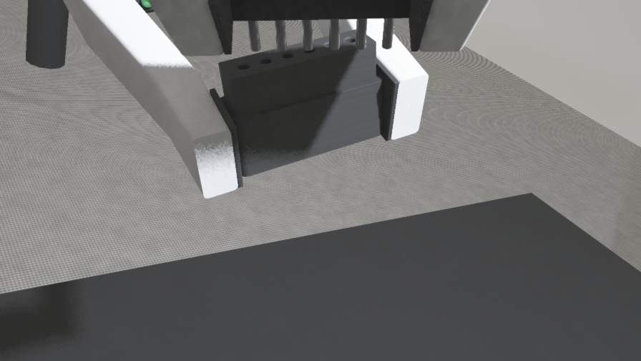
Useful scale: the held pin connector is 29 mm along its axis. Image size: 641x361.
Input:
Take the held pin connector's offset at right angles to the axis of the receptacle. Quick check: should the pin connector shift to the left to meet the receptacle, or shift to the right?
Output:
It should shift to the left.
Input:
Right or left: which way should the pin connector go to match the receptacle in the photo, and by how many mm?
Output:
Left, 4.7 mm
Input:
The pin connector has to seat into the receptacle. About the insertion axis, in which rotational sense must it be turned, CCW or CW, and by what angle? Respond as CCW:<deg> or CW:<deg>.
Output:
CCW:24.7
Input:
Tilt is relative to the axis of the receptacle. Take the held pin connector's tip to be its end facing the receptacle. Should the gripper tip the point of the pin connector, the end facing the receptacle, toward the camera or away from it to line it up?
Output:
Toward the camera
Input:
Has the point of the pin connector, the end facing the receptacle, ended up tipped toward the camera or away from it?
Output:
Away from it
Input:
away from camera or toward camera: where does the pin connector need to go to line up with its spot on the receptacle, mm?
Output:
away from camera, 12.3 mm
